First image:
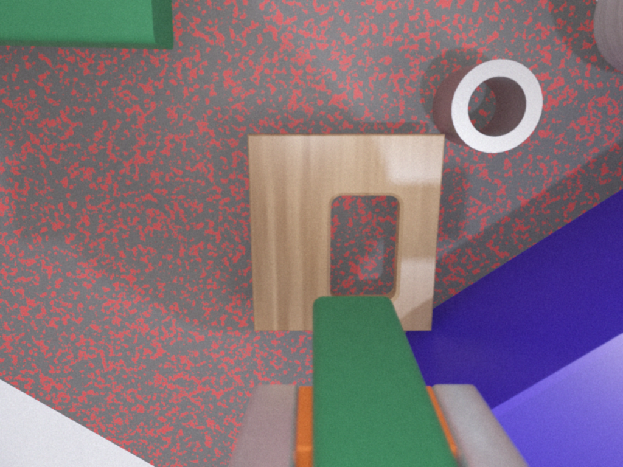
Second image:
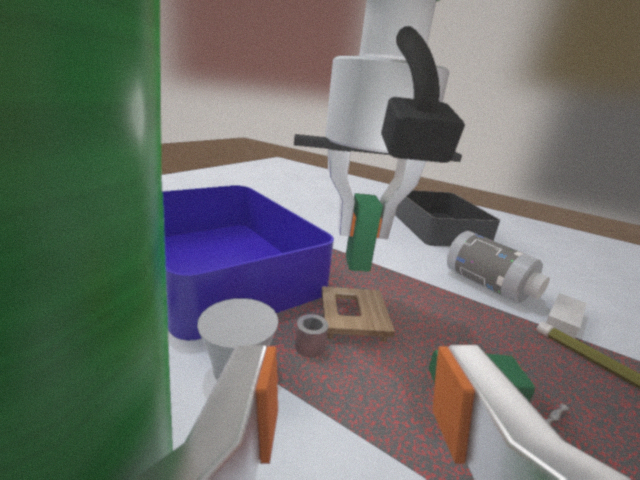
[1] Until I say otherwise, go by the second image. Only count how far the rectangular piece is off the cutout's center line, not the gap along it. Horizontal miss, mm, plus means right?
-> 2.3 mm
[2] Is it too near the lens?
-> No
